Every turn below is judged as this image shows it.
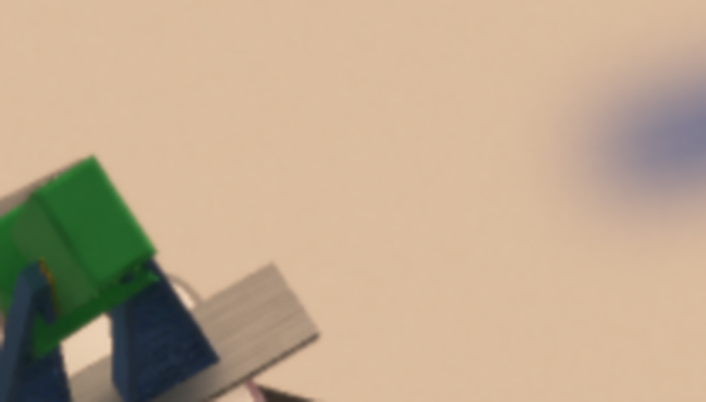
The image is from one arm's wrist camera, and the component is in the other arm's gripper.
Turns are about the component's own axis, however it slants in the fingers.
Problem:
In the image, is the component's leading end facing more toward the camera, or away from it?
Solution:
Toward
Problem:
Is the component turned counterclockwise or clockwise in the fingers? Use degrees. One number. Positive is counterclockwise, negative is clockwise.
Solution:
4.6
